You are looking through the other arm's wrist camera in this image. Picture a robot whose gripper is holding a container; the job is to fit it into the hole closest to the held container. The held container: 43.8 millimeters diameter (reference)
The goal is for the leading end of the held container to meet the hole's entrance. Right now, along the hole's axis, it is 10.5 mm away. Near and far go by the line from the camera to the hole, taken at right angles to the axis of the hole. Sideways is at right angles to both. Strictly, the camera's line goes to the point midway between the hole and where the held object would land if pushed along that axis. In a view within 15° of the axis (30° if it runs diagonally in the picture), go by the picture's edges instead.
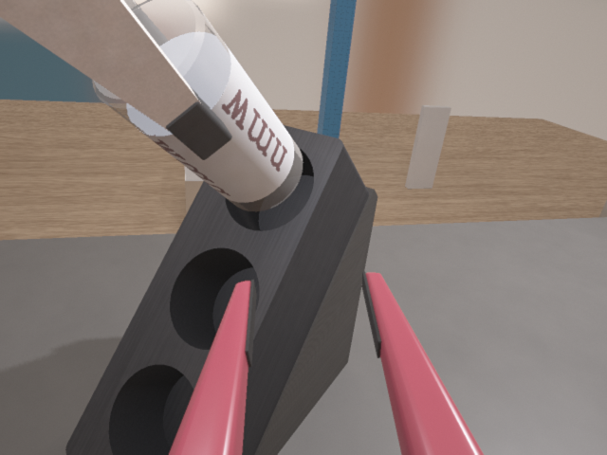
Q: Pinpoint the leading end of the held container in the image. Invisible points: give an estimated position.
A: (263, 173)
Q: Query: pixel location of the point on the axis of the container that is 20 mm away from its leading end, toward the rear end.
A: (245, 154)
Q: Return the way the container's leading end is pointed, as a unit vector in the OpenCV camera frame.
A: [0.34, 0.33, 0.88]
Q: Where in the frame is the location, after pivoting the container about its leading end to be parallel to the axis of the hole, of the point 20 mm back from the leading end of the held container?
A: (245, 154)
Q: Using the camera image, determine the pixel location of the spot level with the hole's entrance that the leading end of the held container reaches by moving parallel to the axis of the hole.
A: (272, 181)
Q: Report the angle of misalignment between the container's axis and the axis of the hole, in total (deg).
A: 0
